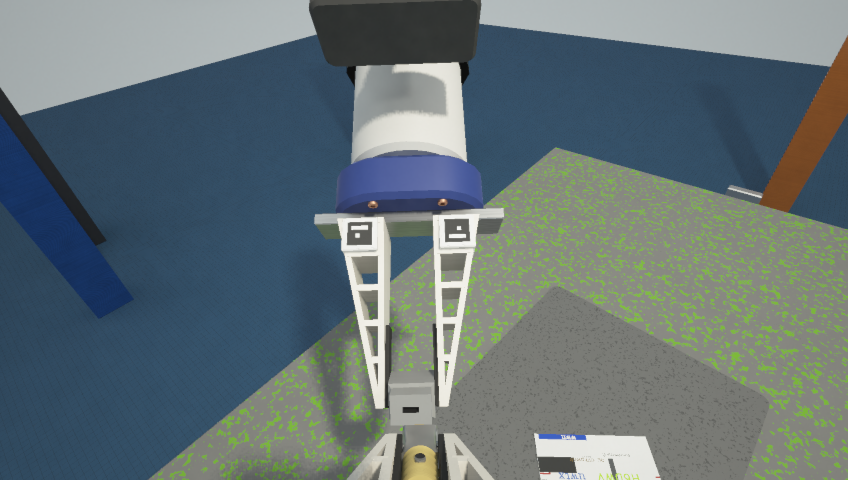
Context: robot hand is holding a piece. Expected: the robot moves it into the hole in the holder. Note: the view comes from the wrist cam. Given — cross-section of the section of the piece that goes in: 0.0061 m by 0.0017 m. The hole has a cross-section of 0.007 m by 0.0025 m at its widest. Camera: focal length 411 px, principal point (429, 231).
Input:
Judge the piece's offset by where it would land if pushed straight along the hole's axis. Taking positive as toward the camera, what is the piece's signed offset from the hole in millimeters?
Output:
+1.7 mm
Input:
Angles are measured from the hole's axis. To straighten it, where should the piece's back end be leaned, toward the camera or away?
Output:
It should be leaned away from the camera.
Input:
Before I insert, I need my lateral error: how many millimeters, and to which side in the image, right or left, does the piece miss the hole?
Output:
4.3 mm, right
